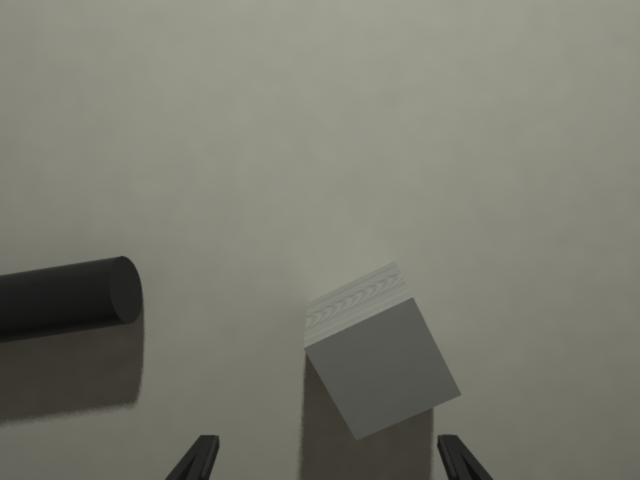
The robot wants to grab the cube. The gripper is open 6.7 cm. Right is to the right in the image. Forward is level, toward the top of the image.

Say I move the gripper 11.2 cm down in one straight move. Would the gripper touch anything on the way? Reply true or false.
true

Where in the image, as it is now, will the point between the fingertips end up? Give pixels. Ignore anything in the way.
(326, 303)

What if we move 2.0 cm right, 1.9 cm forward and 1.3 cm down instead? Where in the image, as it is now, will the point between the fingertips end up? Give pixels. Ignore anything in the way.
(390, 364)

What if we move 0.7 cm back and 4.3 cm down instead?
(327, 385)

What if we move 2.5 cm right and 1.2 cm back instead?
(408, 473)
